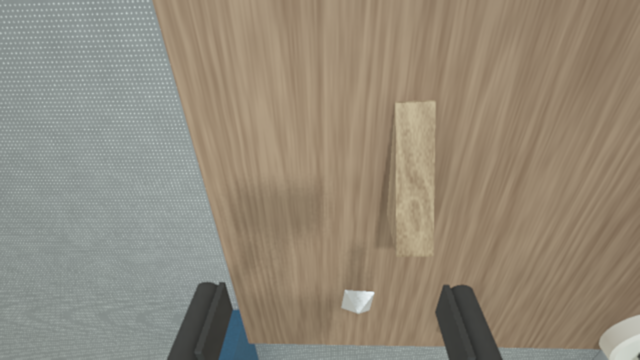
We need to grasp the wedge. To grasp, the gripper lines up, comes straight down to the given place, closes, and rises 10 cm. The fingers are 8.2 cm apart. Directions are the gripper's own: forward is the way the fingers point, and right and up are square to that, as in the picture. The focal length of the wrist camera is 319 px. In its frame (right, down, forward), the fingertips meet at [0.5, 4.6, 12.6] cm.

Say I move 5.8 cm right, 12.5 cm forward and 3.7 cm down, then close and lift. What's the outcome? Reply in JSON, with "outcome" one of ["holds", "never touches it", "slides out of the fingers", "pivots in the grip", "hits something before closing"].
{"outcome": "holds"}
